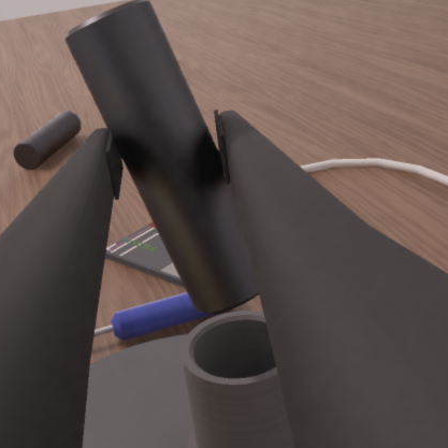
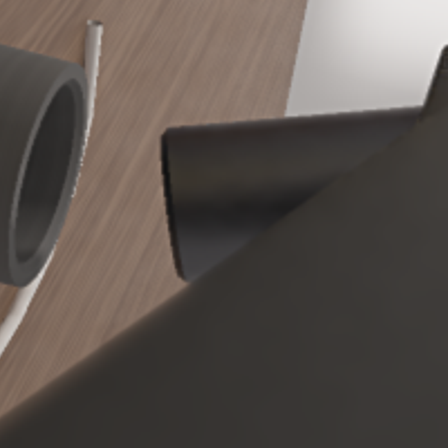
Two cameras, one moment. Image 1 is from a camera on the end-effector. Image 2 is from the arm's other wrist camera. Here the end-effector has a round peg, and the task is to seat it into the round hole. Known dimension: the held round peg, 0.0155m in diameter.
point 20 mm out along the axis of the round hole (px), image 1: [228, 250]
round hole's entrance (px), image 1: [240, 344]
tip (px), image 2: [169, 206]
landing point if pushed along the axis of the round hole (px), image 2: [51, 178]
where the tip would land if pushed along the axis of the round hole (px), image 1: [241, 344]

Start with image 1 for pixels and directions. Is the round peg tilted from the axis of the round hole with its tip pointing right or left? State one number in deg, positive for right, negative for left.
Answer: 17.1

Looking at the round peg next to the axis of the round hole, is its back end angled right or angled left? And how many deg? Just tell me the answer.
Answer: 17.1 degrees left
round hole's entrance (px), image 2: [51, 175]
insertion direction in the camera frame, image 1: [0.12, 0.91, 0.39]
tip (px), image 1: [235, 292]

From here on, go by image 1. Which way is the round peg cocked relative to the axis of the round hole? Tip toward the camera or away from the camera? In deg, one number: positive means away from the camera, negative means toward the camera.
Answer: -11.4
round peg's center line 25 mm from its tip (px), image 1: [176, 167]
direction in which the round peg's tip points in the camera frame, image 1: [0.41, 0.89, 0.19]
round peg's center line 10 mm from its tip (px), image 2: [273, 195]
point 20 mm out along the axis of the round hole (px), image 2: [258, 224]
